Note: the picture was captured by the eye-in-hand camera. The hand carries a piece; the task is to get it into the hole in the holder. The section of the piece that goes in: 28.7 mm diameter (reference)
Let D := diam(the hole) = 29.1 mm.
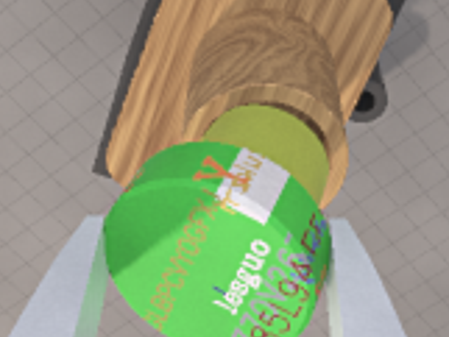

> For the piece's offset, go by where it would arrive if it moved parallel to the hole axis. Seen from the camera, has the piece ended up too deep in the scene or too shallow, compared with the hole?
Too shallow

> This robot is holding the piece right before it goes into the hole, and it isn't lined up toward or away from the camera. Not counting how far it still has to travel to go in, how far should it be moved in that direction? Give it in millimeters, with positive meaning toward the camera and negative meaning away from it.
-4.8 mm

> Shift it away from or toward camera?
Away

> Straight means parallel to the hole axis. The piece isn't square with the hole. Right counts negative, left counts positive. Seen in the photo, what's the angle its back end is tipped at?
19°

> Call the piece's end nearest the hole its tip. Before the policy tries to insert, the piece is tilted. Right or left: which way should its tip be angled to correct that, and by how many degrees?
Left, 19 degrees

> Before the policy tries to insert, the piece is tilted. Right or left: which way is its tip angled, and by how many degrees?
Right, 19 degrees

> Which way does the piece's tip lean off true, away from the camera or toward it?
Toward

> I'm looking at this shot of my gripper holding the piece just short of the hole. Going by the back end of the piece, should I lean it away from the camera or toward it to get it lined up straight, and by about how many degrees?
Toward the camera, 5°

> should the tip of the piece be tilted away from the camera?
yes
